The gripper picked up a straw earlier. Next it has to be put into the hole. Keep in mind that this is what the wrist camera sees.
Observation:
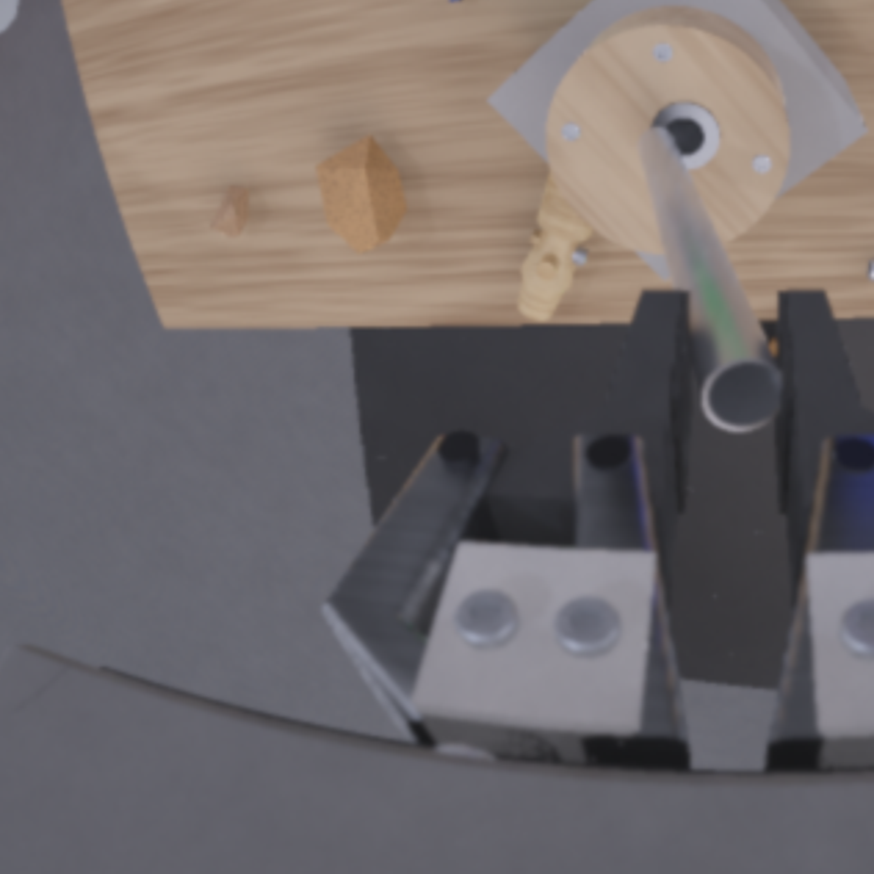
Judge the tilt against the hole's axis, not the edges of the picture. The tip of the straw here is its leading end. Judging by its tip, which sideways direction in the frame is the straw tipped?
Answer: Left
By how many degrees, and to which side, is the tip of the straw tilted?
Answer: 8.3° to the left
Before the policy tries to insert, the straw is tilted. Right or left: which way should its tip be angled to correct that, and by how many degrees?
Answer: Right, 8.3 degrees
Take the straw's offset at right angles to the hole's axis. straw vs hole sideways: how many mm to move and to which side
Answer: 7.1 mm, right
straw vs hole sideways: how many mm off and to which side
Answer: 7.1 mm, left
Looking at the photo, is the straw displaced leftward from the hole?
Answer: Yes
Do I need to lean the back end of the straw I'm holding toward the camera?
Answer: No.
